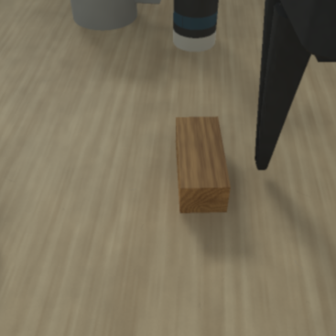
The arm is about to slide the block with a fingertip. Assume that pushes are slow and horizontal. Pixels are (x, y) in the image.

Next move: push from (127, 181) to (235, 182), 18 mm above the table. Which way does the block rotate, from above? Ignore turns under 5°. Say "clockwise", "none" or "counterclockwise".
counterclockwise
